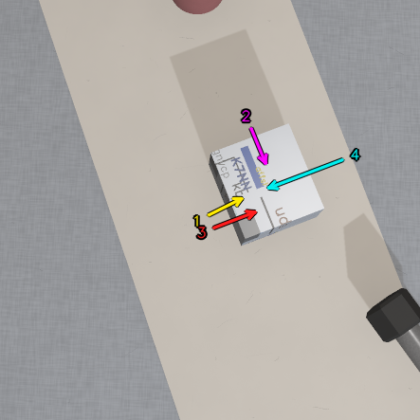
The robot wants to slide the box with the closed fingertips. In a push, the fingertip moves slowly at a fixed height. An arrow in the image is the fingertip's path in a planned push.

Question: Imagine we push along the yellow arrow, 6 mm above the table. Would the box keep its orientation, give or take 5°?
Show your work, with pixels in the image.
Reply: The push goes from [208, 215] to [241, 198].
In the image, it goes mostly right.
The center of mass is at [264, 185]. Projected to the push's height, it's at [262, 189].
The push's line passes through the center of mass.
Pushing right, through the center of mass, slides it with almost no turn.
Answer: Yes.
